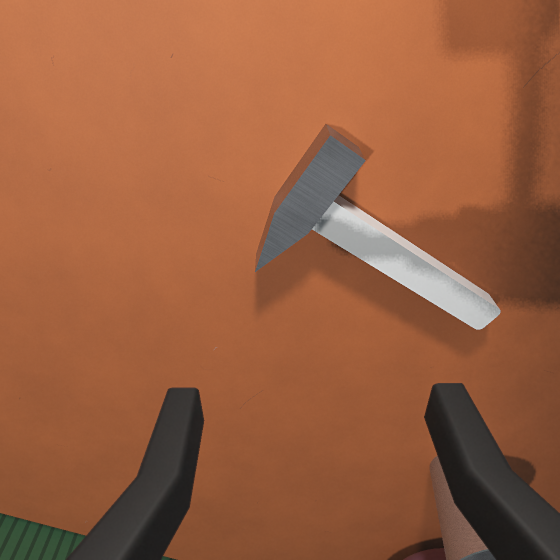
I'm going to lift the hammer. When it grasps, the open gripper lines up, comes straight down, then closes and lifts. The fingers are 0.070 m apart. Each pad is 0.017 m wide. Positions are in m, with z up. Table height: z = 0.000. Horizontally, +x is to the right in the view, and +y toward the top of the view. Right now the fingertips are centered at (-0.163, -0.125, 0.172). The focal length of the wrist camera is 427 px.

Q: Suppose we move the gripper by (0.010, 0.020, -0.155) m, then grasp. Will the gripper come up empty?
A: No.

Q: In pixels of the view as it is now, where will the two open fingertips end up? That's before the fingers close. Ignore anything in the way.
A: (253, 169) and (373, 167)

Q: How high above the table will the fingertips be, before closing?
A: 0.017 m
